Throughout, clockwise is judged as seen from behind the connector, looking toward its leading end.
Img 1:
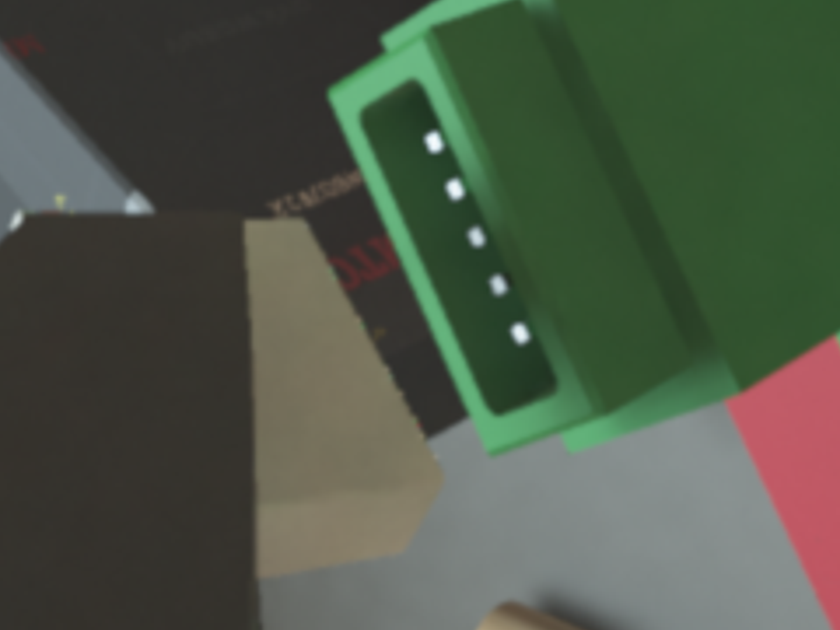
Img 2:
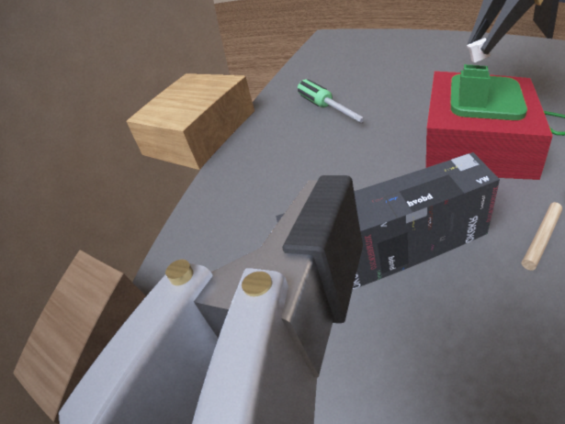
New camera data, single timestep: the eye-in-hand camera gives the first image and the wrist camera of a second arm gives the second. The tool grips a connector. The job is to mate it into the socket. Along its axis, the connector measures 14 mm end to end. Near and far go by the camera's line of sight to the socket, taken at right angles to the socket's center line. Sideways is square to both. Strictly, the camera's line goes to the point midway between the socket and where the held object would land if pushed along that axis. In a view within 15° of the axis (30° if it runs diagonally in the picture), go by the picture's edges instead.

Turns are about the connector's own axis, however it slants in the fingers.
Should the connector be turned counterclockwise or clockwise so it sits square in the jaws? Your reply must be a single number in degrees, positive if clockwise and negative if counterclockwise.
-22
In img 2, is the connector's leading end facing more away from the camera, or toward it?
away
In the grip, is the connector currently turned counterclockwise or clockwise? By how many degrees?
clockwise, 22 degrees
